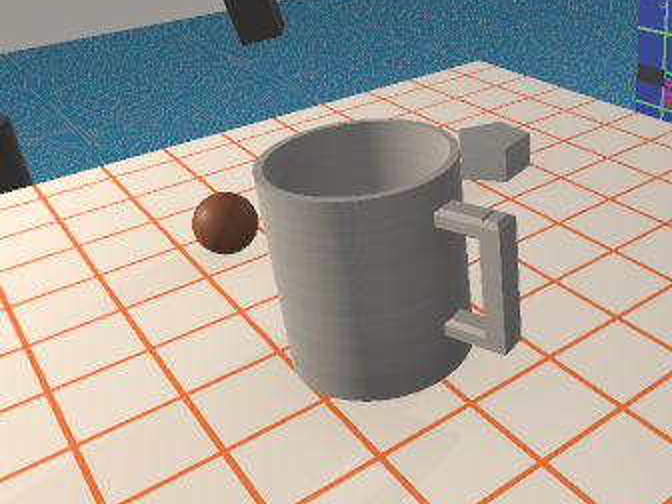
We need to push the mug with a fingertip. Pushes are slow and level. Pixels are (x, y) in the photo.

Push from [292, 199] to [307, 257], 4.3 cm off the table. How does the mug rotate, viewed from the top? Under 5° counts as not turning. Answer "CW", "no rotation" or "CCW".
CCW
